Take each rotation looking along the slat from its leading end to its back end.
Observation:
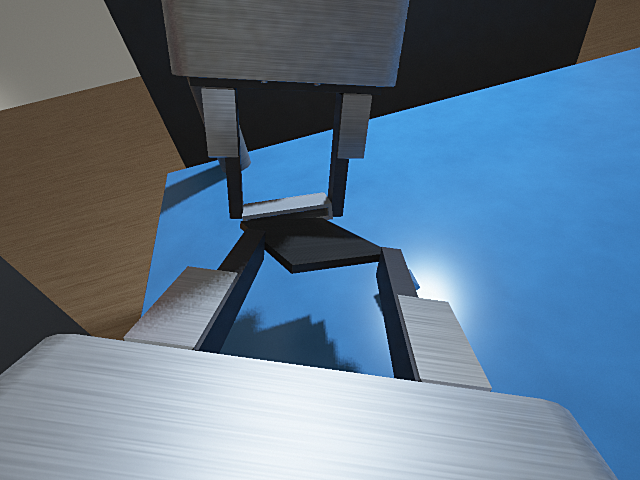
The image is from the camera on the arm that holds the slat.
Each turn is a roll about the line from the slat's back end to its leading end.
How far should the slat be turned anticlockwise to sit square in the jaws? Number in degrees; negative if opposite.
2
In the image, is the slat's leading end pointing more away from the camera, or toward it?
Away
